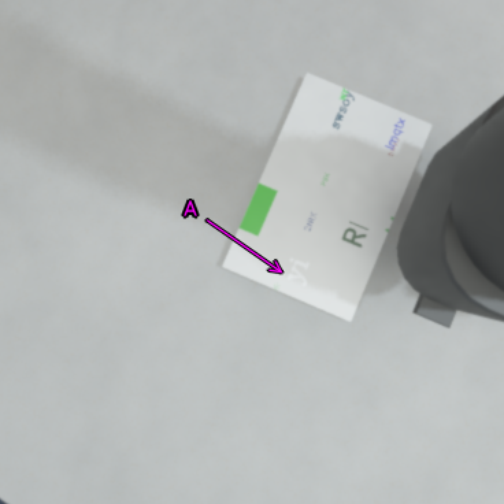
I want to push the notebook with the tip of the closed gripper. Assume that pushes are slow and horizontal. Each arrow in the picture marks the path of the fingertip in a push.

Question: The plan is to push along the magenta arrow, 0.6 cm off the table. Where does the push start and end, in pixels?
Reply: From (207, 220) to (281, 271)

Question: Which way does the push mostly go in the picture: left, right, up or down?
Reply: right

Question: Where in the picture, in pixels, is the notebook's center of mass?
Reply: (327, 196)

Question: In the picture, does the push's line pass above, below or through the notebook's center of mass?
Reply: Below it

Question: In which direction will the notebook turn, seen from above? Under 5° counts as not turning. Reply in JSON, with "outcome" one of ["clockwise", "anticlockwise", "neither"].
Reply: {"outcome": "anticlockwise"}
